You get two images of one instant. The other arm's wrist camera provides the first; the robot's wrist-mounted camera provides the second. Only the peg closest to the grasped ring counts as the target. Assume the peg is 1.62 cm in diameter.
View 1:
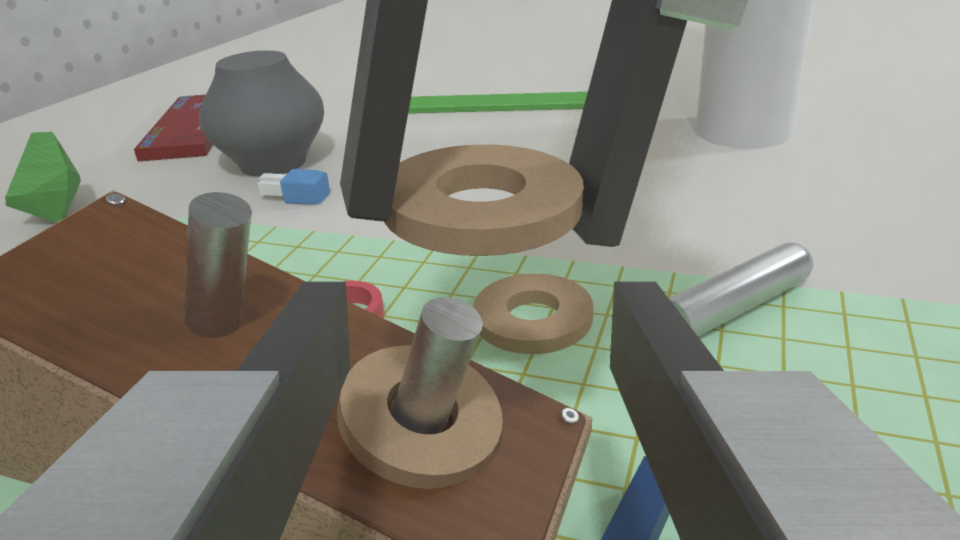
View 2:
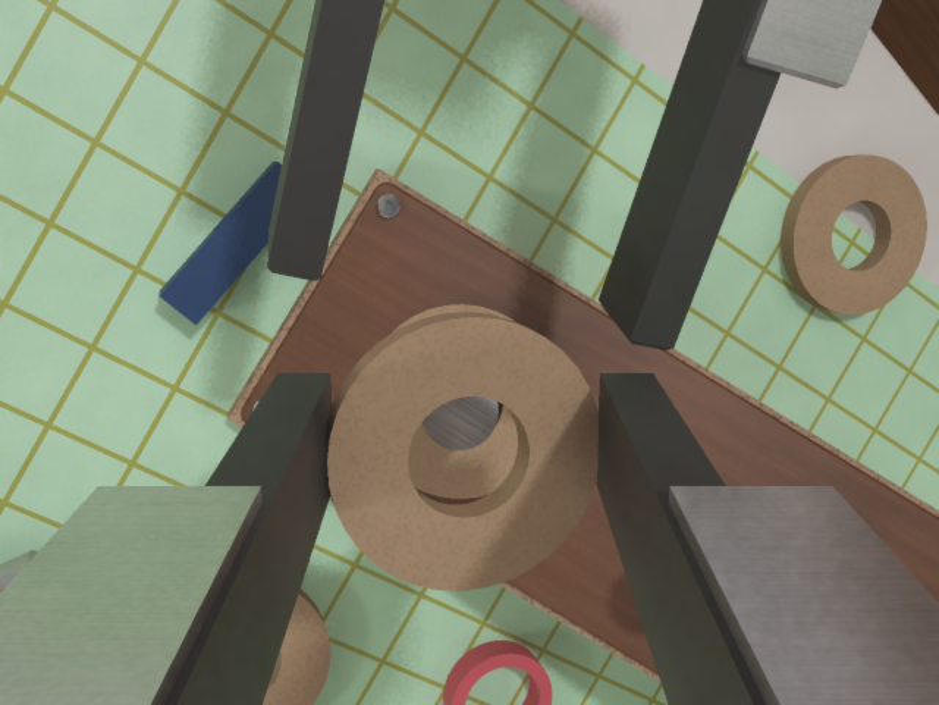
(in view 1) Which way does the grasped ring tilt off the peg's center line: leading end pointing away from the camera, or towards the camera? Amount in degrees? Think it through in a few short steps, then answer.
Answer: Leading end at [481, 207]
10 mm back along its center line: [480, 167]
If it were straight, that would be at [493, 171]
The difference has a component of 1.6 px away from the camera
At about 2.16 px/mm, that's 1.6 / 2.16 = 0.7 mm
Its back end leans asin(0.7 / 10) = 4° that way, so its leading end points towards the camera
=> 4° towards
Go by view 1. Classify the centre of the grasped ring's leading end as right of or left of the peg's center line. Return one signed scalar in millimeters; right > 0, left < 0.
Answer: -1.7
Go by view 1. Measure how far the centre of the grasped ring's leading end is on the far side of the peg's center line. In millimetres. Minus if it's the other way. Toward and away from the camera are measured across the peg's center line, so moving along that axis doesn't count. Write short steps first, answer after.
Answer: Leading end at [481, 207], peg at [452, 318]
Gap along the axis ≈ 32.5 mm
Pushed straight on, it lands at [448, 307]
Its miss has a component of 8.9 px away from the camera
Scale that way ≈ 2.5 px/mm
Offset = 8.9 / 2.5 = 3.6 mm
=> 3.6
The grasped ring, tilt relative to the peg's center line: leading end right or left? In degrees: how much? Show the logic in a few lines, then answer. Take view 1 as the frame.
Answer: Leading end at [481, 207]
10 mm back along its center line: [480, 167]
If it were straight, that would be at [493, 171]
The difference has a component of 12.9 px left
At about 4.38 px/mm, that's 12.9 / 4.38 = 2.9 mm
Its back end leans asin(2.9 / 10) = 17° that way, so its leading end points right
=> 17° right
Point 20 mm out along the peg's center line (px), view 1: [472, 258]
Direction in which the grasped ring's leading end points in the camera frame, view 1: [0.02, 0.86, 0.51]
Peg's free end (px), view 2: [459, 411]
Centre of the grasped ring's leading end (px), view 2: [460, 446]
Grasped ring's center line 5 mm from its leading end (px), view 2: [467, 455]
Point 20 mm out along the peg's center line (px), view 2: [458, 418]
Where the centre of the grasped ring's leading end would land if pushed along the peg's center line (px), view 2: [461, 430]
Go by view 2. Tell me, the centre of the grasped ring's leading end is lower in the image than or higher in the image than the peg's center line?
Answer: Lower
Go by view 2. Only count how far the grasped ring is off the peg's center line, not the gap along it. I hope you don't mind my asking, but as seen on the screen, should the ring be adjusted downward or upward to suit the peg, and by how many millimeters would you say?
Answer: Upward, 4.0 mm
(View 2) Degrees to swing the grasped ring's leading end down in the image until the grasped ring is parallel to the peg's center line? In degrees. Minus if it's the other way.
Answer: 10
